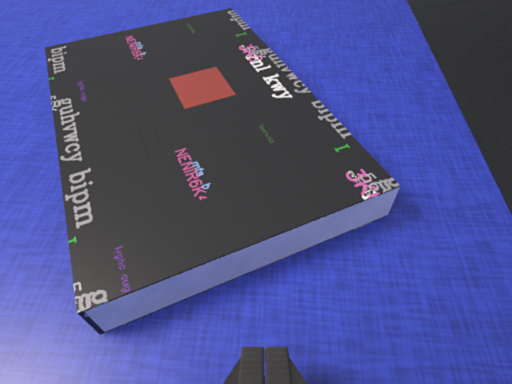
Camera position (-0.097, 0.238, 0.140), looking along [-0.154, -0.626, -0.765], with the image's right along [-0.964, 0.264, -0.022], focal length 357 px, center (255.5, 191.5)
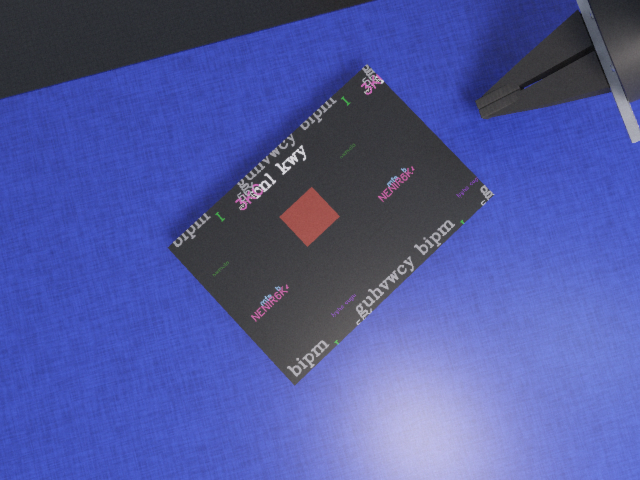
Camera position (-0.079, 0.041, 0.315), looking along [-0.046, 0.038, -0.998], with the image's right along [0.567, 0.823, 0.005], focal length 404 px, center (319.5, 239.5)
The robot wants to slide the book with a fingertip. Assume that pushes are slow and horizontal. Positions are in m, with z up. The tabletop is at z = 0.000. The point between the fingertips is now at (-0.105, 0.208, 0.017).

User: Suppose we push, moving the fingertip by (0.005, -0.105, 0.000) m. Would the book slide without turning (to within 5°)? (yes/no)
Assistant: yes

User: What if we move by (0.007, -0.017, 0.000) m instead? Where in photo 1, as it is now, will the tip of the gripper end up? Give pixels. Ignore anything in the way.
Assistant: (233, 321)

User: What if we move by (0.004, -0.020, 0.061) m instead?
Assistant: (219, 203)
